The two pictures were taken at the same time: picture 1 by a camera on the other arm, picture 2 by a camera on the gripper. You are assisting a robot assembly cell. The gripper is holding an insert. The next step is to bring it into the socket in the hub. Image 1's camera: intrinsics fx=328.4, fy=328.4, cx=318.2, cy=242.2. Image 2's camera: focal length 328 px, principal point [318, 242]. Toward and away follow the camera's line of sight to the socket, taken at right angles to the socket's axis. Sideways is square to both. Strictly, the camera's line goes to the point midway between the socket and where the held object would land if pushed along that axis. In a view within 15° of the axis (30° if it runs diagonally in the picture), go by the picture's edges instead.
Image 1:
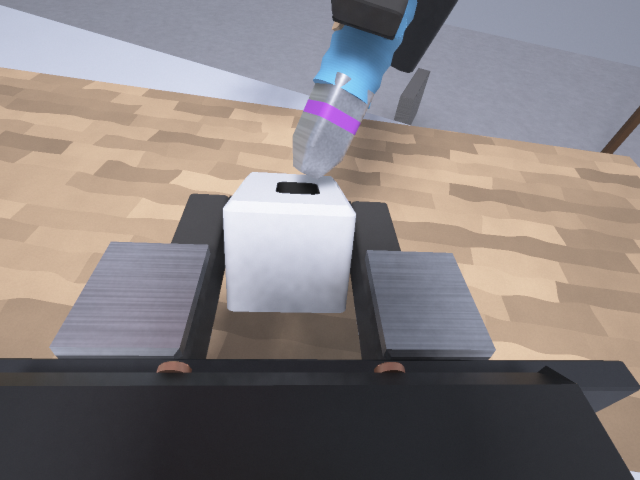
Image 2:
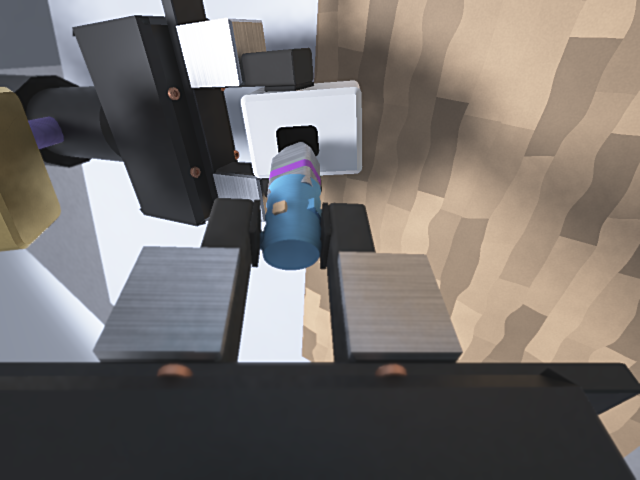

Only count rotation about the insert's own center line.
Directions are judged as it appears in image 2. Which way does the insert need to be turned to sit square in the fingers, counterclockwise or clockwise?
Clockwise
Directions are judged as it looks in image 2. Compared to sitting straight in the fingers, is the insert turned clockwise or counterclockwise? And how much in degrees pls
Counterclockwise, 29°
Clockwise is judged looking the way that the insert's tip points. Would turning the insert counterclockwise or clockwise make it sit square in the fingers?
Clockwise
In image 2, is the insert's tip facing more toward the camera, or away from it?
Away
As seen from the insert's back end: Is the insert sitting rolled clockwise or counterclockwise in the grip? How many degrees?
Counterclockwise, 29°
